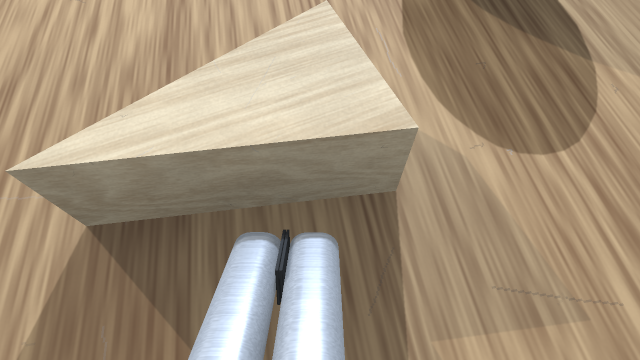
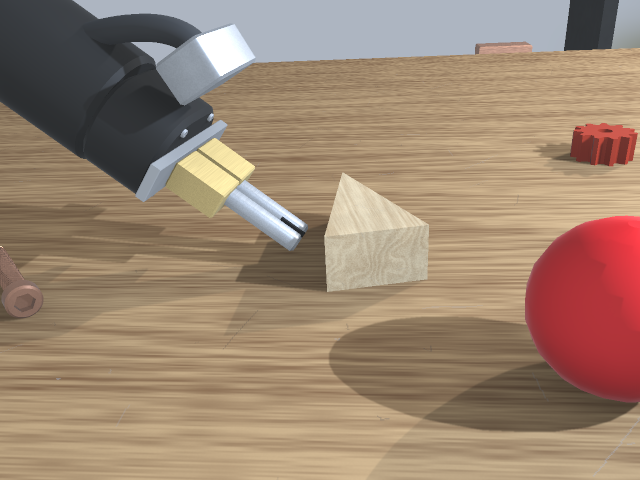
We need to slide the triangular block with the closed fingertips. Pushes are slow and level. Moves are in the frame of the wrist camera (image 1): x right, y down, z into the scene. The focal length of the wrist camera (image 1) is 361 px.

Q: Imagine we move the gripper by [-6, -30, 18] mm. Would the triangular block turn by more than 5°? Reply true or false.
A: false

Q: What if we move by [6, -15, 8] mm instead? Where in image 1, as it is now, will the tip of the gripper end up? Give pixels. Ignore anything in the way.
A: [312, 186]
